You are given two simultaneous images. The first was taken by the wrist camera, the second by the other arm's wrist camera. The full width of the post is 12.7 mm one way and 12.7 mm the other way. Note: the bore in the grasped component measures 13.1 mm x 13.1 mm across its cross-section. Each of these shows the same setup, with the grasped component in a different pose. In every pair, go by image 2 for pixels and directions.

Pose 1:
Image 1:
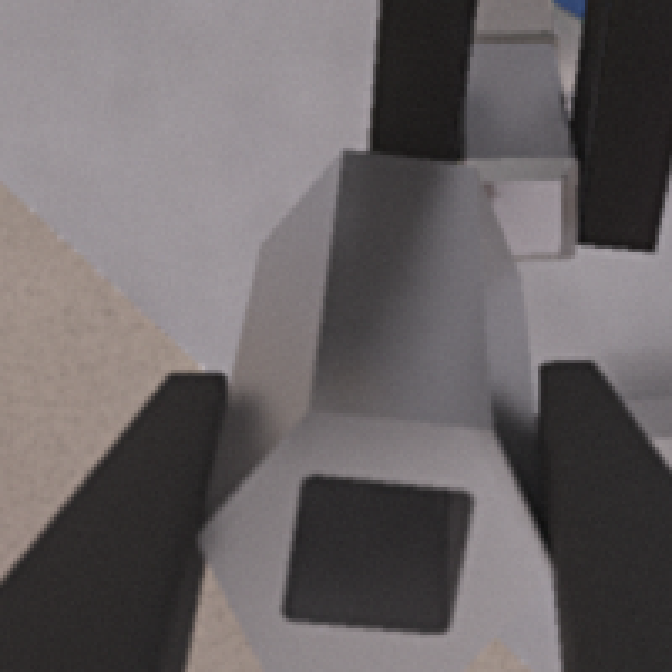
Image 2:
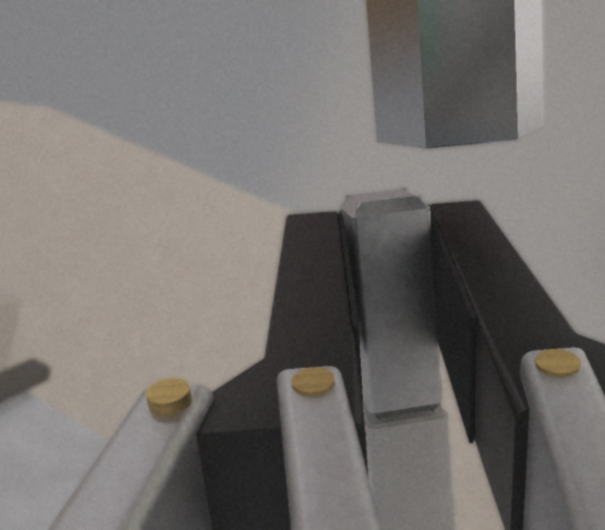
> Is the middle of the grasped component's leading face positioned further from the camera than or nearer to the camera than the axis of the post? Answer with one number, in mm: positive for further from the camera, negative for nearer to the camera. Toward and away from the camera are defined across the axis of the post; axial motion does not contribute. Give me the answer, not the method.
3.5

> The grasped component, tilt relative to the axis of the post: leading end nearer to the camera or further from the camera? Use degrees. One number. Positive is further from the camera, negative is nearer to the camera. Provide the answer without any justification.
2.0

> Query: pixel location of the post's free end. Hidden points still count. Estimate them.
(382, 195)

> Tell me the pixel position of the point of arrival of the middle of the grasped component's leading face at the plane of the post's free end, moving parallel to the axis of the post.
(462, 185)

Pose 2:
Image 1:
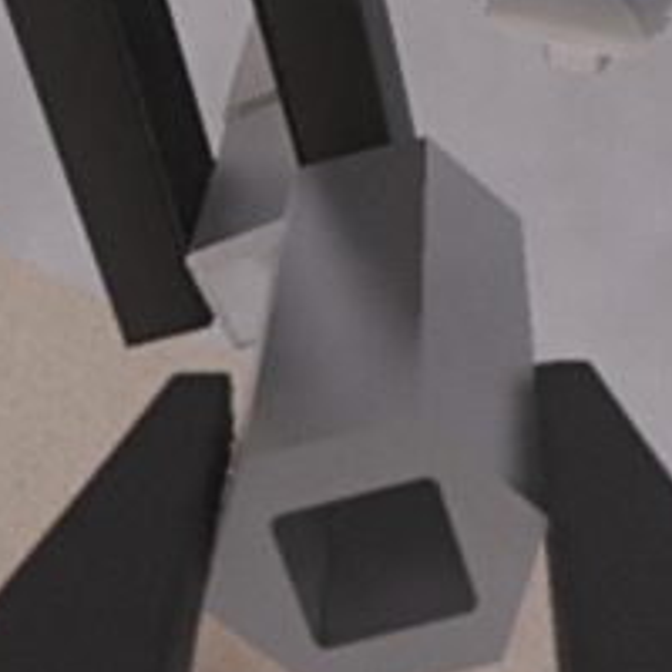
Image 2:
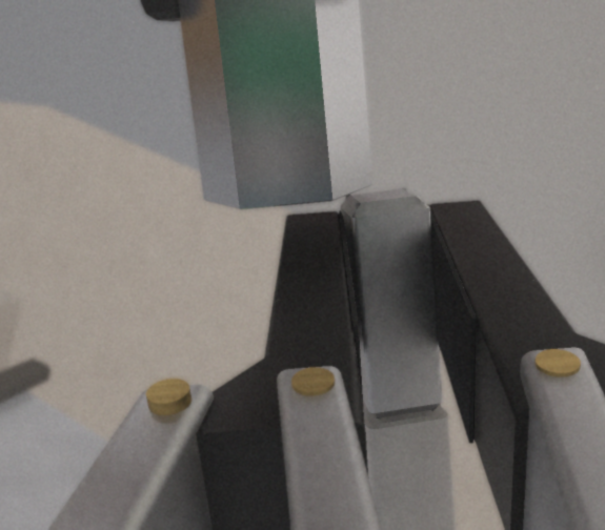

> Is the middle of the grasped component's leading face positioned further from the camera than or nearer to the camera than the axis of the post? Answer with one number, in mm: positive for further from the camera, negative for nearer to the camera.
-2.4

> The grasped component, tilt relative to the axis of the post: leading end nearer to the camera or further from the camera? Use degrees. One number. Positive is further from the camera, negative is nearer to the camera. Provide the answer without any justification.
-0.1

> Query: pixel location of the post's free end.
(382, 195)

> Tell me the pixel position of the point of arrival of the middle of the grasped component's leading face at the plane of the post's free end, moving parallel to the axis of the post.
(289, 206)

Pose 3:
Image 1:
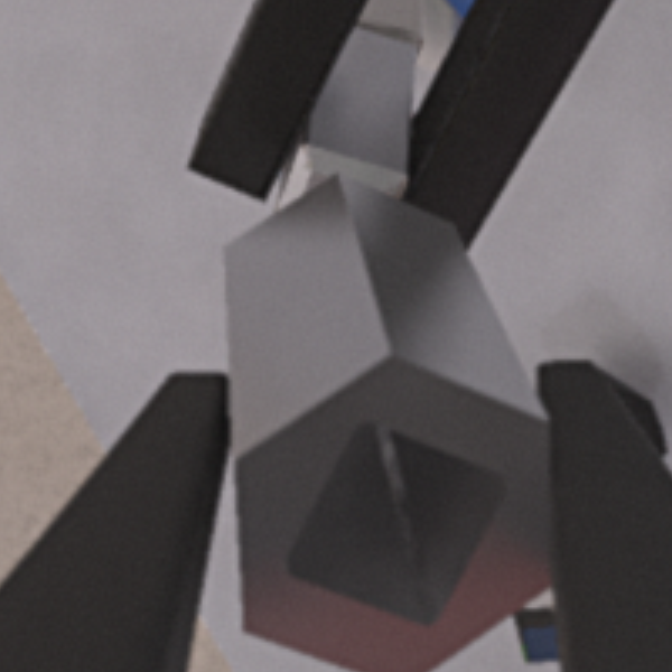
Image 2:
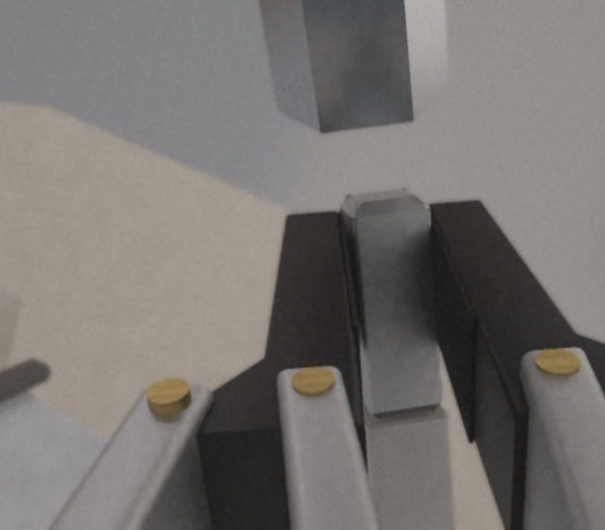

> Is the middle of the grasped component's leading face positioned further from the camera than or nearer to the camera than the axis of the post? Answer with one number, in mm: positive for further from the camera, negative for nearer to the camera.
-0.4

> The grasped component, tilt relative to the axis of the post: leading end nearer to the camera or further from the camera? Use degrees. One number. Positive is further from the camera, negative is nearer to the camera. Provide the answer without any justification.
16.4

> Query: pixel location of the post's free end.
(382, 195)

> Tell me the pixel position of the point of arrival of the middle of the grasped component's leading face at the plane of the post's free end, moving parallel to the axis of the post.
(371, 196)
